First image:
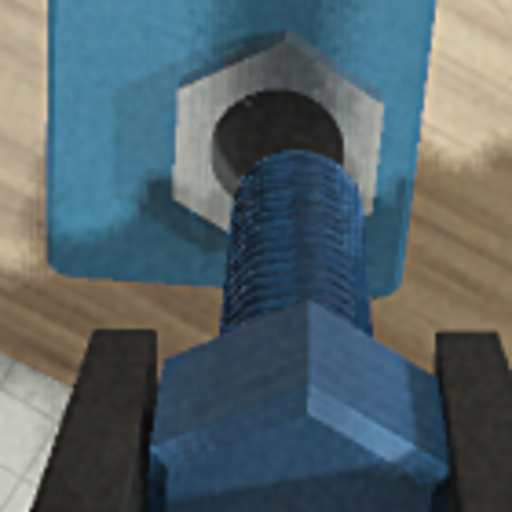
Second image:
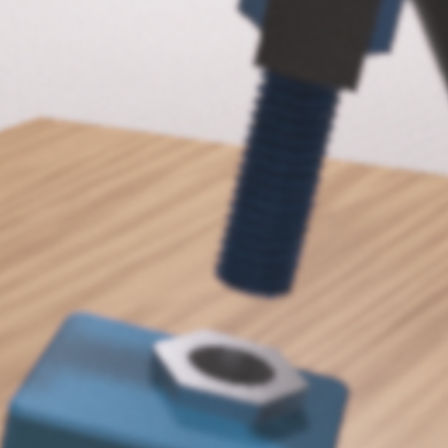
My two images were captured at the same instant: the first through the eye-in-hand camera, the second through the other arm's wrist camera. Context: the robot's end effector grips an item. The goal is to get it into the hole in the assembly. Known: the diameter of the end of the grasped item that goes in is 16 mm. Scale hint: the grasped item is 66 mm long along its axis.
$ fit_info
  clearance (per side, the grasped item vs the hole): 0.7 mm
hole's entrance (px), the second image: (231, 365)
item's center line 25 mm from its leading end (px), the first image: (296, 308)
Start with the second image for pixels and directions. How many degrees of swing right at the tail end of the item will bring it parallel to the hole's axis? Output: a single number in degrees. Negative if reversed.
0
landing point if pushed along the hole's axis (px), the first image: (297, 154)
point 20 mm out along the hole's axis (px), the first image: (274, 219)
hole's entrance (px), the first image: (277, 152)
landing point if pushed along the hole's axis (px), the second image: (233, 360)
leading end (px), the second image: (252, 282)
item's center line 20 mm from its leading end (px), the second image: (276, 184)
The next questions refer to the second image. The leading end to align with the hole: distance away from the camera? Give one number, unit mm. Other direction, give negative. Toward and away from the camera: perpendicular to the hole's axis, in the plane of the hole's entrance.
-2.6
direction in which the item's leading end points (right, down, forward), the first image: [-0.01, -0.46, 0.89]
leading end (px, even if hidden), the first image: (296, 208)
